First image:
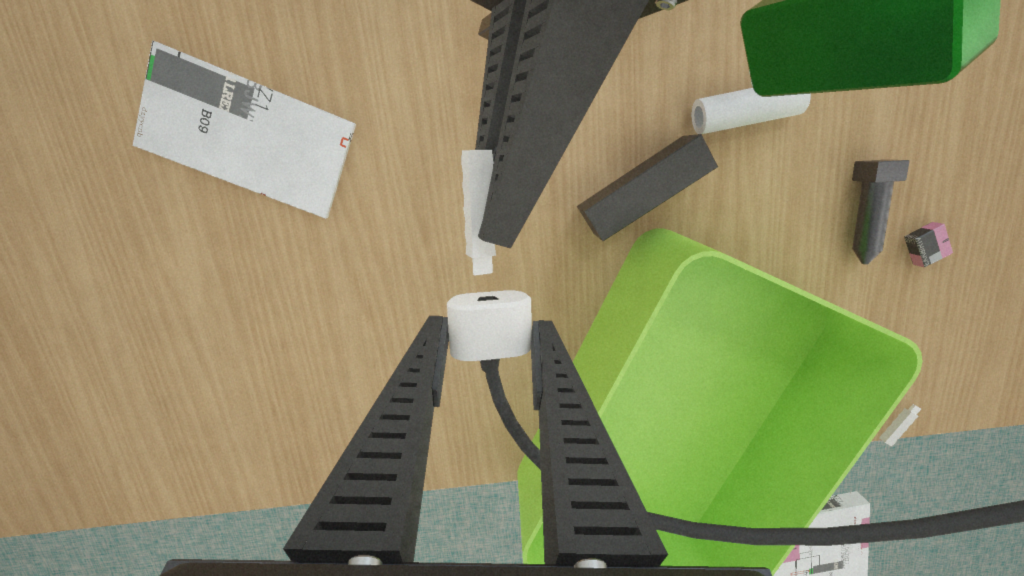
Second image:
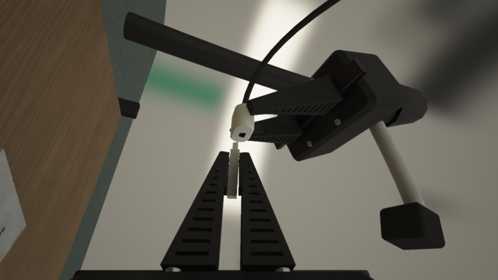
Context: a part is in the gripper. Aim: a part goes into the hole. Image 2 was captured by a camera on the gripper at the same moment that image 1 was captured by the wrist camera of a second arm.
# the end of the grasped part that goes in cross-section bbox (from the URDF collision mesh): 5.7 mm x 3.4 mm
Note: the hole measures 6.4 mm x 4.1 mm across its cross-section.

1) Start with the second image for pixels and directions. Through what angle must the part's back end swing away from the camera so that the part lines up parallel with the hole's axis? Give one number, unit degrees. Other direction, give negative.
0.0
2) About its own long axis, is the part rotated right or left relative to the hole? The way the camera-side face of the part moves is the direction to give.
Left
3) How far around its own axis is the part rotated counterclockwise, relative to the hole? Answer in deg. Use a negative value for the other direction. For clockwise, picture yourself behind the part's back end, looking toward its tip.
13.0
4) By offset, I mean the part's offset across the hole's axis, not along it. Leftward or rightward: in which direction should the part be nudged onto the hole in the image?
Rightward
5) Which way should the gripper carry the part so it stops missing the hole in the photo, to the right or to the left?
It should carry it to the right.
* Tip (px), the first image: [481, 272]
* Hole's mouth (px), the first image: [487, 298]
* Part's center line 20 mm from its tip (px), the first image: [478, 202]
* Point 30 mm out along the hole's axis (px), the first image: [483, 190]
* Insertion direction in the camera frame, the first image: [0.01, 0.96, 0.28]
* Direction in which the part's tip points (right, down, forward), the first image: [0.01, 0.96, 0.28]
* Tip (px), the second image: [235, 143]
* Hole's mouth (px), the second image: [242, 135]
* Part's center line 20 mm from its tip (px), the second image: [233, 174]
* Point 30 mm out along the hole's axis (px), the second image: [239, 179]
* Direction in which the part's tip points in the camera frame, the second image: [0.03, -0.87, 0.49]
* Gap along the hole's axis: 6.6 mm
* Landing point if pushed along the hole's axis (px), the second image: [236, 134]
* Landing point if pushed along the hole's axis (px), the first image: [482, 294]
